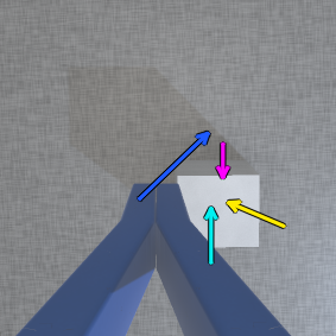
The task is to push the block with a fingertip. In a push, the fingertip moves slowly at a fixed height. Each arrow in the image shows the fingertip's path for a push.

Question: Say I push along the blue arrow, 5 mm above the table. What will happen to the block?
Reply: It slides, and turns clockwise by about 40° (seen from above).
